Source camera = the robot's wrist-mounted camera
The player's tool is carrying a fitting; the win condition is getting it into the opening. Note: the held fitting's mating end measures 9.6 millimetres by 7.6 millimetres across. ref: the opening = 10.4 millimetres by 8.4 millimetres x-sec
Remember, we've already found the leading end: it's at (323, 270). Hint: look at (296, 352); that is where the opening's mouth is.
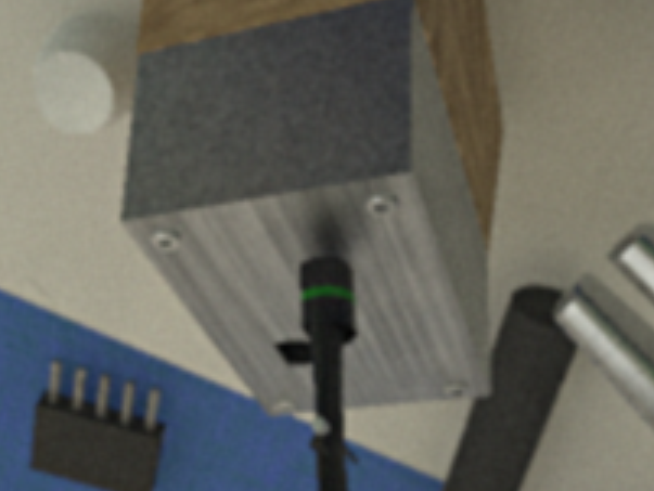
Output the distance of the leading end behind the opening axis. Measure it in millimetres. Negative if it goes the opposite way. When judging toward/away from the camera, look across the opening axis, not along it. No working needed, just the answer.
-33
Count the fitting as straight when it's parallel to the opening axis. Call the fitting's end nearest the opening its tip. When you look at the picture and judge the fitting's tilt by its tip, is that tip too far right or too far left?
The tip is too far left.
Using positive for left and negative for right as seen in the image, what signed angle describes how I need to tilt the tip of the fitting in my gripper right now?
-4.0°
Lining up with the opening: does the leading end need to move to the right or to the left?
left
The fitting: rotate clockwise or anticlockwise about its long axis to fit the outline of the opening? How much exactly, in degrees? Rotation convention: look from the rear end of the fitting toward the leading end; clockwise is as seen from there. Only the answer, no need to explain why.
0.7° clockwise
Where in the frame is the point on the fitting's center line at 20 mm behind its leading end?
(328, 386)
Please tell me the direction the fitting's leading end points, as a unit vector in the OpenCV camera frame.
[0.00, -0.94, 0.34]
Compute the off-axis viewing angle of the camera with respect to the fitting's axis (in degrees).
60.7
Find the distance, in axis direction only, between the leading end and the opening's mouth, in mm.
2
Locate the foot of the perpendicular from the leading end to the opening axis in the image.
(295, 363)
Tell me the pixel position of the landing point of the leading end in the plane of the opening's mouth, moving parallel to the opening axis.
(323, 259)
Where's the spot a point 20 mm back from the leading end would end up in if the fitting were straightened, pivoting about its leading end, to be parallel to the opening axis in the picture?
(319, 384)
